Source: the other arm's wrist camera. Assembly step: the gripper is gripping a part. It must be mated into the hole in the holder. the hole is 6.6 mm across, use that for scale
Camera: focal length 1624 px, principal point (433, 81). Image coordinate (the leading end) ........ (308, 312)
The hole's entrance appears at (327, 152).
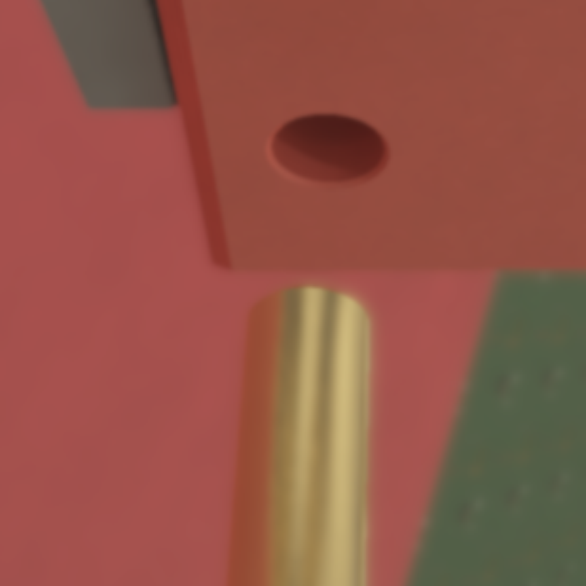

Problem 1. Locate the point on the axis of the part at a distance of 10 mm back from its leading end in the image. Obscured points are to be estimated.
(300, 490)
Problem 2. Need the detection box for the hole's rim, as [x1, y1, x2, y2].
[271, 117, 384, 186]
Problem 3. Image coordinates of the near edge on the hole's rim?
(330, 117)
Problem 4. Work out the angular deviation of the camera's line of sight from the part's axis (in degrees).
56
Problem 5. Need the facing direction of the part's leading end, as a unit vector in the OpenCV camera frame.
[-0.01, -0.74, 0.67]
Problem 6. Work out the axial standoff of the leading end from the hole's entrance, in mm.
12.9
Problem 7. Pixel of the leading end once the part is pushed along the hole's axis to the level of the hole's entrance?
(319, 117)
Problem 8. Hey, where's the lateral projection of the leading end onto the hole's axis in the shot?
(318, 345)
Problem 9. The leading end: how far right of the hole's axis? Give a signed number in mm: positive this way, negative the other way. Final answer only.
-0.6
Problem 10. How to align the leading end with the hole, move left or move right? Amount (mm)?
0.6 mm right
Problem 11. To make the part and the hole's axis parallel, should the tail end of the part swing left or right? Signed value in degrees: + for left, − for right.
0
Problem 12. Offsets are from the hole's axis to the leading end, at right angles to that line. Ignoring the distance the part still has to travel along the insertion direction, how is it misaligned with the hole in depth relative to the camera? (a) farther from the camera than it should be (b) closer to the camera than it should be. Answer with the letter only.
b
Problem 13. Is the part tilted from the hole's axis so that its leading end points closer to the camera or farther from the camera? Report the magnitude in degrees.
2° farther
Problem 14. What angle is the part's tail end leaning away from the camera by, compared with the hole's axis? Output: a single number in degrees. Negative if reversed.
-2
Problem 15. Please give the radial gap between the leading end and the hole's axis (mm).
3.2
